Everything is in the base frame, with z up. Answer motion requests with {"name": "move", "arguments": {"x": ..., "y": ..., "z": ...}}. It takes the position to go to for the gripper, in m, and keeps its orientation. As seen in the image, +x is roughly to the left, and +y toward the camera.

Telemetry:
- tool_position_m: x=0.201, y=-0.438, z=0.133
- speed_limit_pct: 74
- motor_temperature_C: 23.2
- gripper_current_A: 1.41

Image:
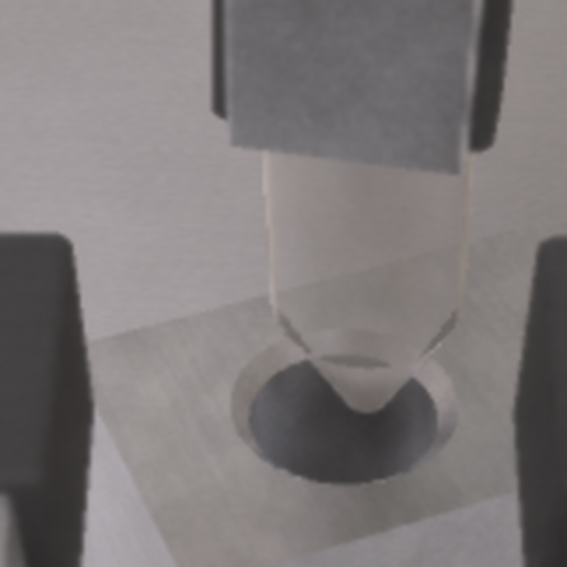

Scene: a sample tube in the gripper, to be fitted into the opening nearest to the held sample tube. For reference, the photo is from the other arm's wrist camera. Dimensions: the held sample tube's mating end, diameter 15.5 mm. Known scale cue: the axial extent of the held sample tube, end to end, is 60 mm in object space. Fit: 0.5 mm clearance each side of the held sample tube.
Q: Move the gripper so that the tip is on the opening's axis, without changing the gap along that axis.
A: {"name": "move", "arguments": {"x": 0.203, "y": -0.439, "z": 0.133}}
